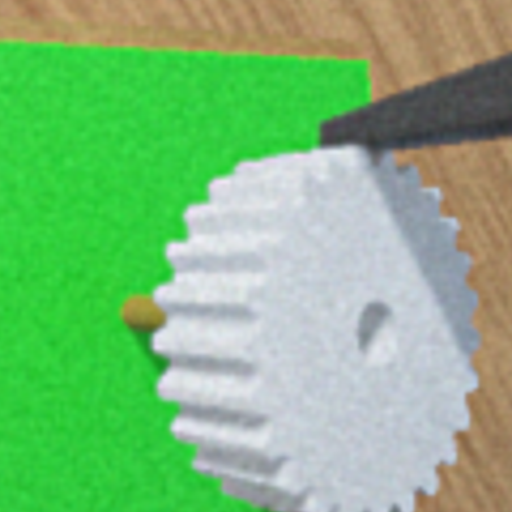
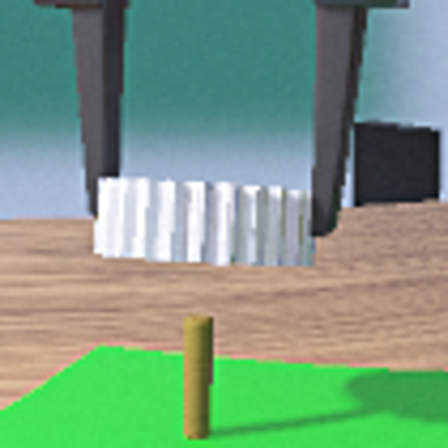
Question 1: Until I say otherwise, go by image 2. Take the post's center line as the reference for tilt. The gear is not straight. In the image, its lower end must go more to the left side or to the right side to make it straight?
right
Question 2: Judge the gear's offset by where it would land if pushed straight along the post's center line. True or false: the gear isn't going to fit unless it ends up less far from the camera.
True
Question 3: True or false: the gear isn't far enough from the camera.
False
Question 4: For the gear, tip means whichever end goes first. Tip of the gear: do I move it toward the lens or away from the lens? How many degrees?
Away from the lens, 11°
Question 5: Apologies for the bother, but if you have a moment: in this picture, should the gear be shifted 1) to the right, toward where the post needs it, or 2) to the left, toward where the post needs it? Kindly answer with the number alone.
2
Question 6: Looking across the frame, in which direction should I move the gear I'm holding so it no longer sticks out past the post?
To the left.
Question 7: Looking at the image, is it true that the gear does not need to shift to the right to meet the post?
Yes
